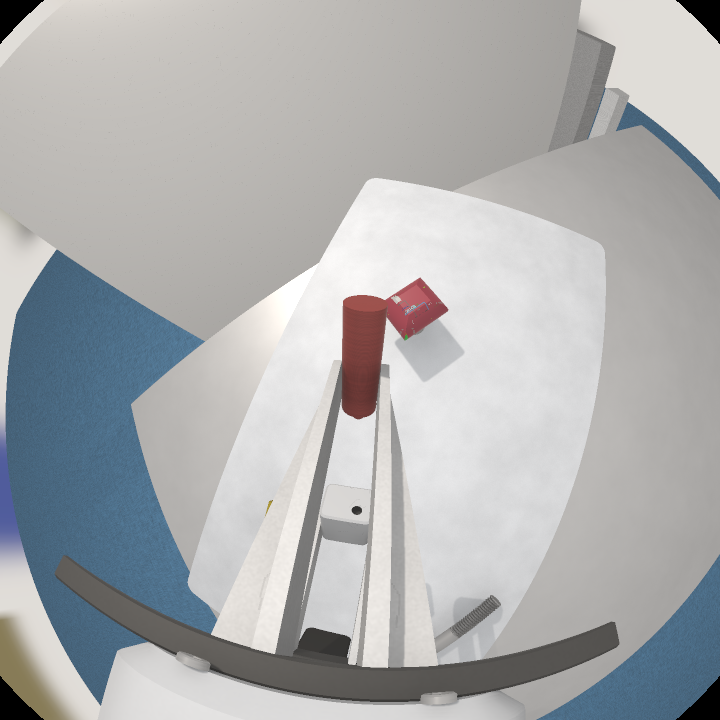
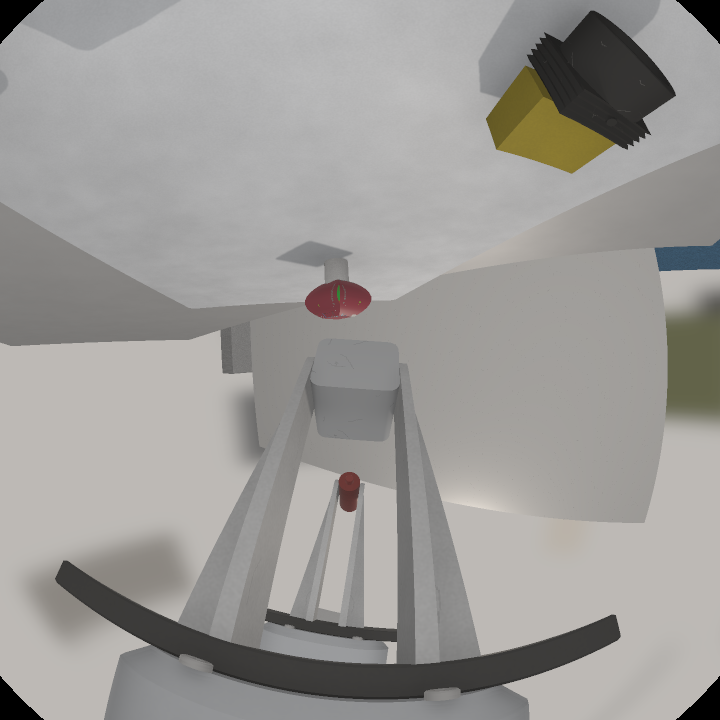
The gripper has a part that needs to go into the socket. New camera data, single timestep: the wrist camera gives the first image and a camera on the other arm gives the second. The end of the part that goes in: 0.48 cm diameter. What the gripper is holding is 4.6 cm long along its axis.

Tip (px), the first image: (358, 415)
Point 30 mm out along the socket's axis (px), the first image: (359, 479)
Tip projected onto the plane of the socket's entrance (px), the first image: (352, 501)
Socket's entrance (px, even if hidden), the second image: (340, 424)
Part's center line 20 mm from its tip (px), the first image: (360, 373)
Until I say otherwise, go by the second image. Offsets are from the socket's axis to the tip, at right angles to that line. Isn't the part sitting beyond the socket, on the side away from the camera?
Yes
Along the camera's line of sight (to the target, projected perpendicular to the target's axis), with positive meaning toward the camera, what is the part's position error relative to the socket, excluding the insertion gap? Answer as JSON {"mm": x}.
{"mm": -5.2}
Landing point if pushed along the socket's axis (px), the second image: (350, 414)
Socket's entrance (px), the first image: (356, 510)
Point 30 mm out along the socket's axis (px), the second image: (342, 458)
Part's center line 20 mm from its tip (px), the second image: (349, 490)
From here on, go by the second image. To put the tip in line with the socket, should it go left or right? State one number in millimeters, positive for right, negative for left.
-3.8
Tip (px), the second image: (349, 478)
